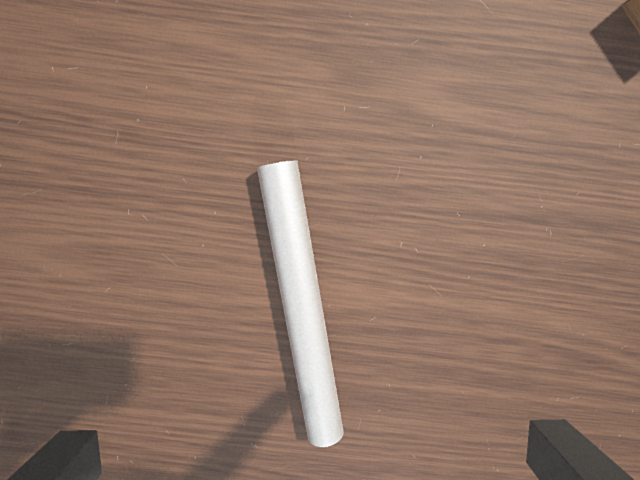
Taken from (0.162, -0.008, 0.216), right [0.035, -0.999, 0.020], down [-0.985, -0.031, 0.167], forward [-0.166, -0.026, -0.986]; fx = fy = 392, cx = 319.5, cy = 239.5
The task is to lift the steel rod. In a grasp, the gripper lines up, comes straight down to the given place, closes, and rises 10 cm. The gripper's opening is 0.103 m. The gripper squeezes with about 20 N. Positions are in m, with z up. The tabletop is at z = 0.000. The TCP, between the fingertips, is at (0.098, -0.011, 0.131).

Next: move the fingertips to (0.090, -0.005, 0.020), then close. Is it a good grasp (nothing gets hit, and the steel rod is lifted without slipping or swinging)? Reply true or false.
false
